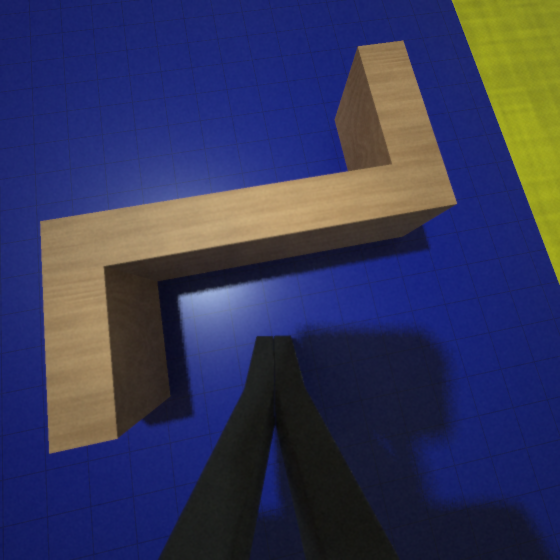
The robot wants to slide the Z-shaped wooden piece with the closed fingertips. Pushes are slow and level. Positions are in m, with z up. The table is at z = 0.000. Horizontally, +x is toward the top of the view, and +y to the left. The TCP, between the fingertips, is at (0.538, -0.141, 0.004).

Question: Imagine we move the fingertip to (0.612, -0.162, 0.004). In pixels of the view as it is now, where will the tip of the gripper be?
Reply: (315, 198)

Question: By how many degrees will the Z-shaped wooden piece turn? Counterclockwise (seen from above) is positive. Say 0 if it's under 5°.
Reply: 12

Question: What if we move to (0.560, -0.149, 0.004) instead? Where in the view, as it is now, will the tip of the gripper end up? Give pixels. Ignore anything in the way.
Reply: (291, 303)

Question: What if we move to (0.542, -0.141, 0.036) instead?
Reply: (274, 356)

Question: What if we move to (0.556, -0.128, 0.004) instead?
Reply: (245, 313)
